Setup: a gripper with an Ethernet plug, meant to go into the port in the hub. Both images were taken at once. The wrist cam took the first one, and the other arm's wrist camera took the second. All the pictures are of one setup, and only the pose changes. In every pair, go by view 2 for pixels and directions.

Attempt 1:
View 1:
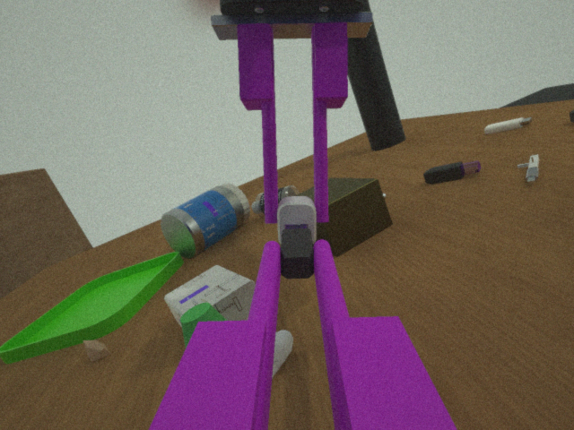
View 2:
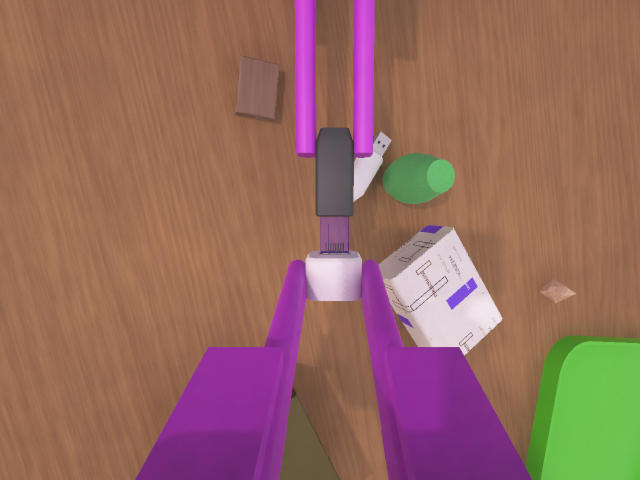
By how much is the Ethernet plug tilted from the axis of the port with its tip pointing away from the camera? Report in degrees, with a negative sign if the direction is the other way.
0
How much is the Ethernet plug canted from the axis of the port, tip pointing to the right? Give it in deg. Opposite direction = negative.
0
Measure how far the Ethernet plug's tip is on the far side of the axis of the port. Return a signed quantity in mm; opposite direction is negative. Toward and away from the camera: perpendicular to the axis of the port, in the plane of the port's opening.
0
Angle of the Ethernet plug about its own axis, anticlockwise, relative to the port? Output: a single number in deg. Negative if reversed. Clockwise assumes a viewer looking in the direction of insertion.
0

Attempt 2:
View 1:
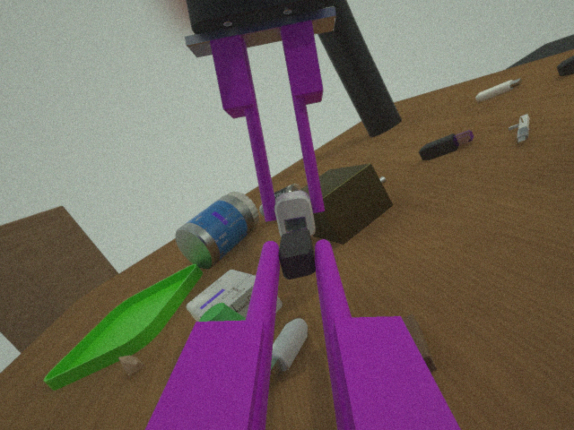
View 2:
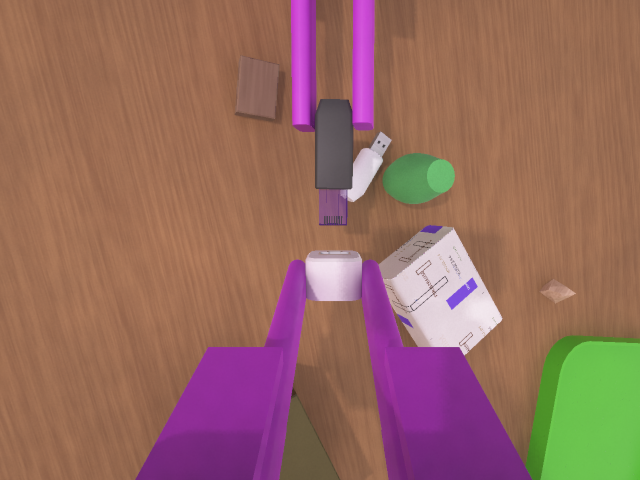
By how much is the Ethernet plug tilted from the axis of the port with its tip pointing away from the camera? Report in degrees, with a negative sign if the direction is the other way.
4
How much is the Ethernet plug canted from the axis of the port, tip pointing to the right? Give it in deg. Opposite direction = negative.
-1
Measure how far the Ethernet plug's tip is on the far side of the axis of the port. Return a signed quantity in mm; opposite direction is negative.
3
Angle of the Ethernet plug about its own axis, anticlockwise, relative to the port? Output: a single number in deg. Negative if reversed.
3
